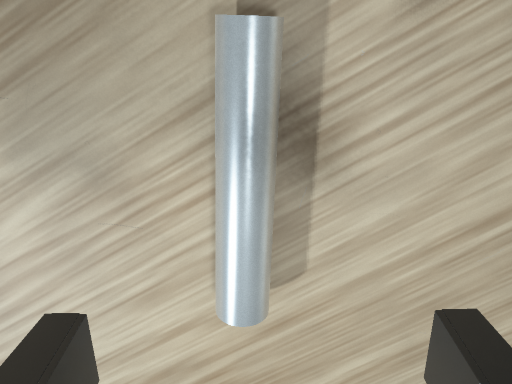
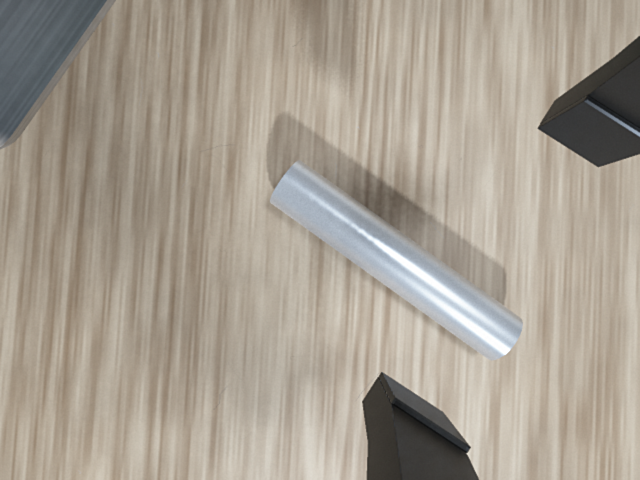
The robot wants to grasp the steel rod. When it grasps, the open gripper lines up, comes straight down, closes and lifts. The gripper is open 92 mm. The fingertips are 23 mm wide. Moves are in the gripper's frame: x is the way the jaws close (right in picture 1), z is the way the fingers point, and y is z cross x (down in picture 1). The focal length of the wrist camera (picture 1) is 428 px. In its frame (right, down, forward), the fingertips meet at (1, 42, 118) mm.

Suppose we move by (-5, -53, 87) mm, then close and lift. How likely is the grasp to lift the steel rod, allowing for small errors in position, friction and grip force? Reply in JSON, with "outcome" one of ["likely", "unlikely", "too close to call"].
{"outcome": "unlikely"}
